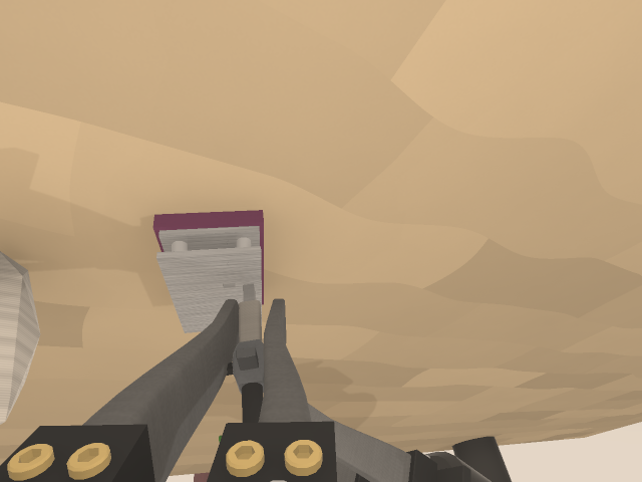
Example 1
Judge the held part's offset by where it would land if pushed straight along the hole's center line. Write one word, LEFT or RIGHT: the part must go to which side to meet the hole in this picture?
LEFT
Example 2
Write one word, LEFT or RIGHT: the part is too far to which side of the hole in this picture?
RIGHT
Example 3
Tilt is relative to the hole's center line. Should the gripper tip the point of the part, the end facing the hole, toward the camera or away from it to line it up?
Toward the camera
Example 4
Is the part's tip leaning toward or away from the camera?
It's leaning away from the camera.
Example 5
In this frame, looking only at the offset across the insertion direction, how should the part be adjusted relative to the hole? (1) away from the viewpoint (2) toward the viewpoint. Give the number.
1
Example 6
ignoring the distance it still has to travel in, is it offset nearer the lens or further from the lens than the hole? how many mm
nearer the lens, 1.7 mm
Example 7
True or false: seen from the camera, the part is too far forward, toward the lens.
True
